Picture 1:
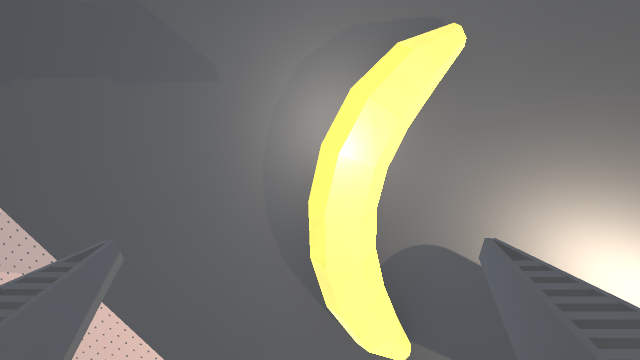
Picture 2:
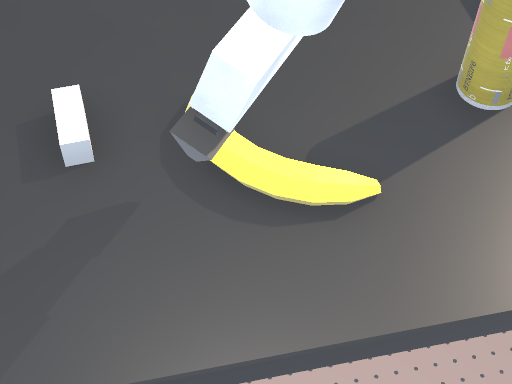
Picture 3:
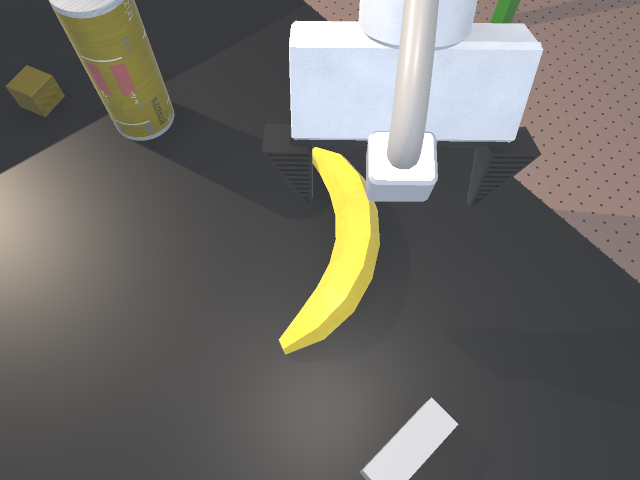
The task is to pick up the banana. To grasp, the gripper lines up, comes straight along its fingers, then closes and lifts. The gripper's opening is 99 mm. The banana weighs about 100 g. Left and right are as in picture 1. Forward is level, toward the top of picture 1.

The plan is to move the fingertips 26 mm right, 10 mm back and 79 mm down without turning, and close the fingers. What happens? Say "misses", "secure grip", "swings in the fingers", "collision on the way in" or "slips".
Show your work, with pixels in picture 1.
Open fingertips: [267, 206] and [459, 204]
Their height above the table: 8 mm
Way in: clear.
The fingers overlap it by 25 mm from their tips.
Width at the pads: 34 mm
Once gripped, the pads press on it about 5° from head-on.
Weight: about 100 g
Center of mass: [364, 207]
The pads can hold that.
Answer: secure grip

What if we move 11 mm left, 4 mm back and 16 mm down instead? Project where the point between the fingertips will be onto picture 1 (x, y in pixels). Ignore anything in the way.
[269, 239]

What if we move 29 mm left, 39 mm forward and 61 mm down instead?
[244, 108]
